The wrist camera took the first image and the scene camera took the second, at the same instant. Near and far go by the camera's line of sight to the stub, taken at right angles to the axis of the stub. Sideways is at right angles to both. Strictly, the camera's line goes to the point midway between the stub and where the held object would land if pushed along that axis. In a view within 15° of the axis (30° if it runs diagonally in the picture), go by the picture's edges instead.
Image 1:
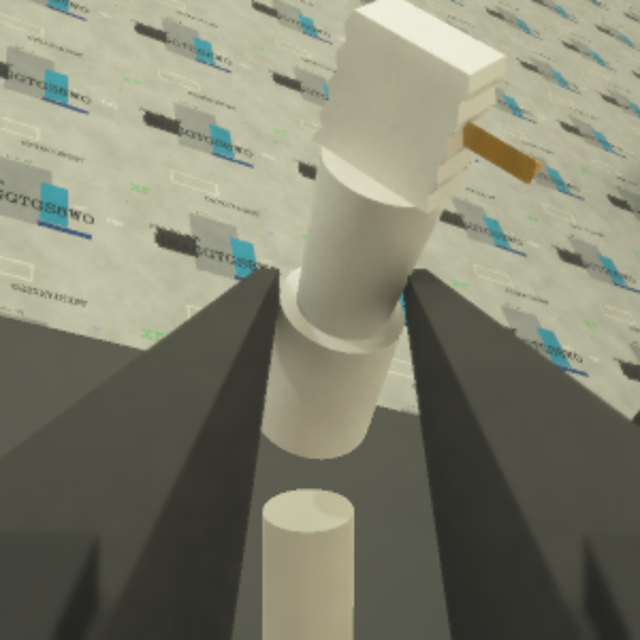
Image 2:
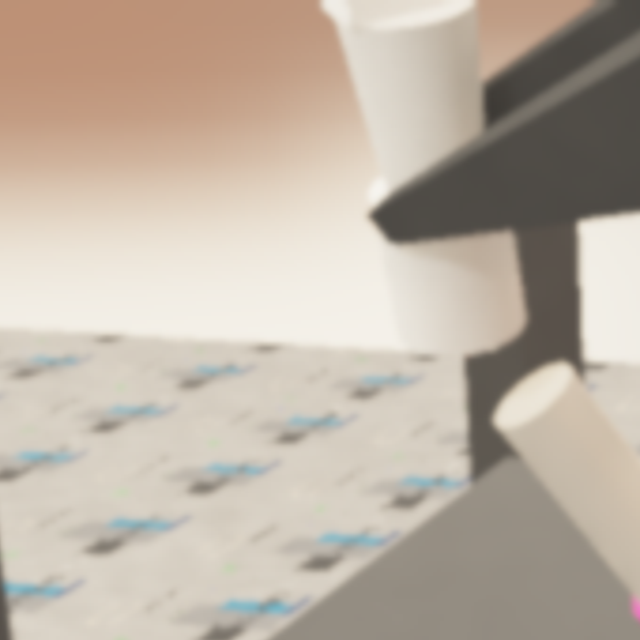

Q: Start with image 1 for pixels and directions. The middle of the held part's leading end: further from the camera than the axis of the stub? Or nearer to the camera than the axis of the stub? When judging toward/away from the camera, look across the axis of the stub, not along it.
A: Further
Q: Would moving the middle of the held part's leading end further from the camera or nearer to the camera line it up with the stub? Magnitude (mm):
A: 2.6 mm nearer
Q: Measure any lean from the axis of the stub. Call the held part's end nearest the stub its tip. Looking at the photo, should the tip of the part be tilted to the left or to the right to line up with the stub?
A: To the right.
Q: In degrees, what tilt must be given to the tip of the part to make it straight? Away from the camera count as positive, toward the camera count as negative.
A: -25°
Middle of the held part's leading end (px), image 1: [309, 410]
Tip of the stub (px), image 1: [308, 509]
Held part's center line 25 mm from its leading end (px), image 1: [357, 257]
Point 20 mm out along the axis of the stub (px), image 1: [308, 349]
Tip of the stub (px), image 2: [533, 395]
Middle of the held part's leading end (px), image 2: [461, 327]
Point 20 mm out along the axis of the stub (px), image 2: [430, 265]
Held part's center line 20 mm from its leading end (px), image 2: [433, 166]
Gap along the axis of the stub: 11.4 mm
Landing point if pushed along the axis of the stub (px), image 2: [518, 400]
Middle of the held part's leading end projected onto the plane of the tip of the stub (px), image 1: [308, 500]
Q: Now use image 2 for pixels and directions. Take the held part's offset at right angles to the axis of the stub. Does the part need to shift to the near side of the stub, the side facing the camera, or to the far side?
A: near
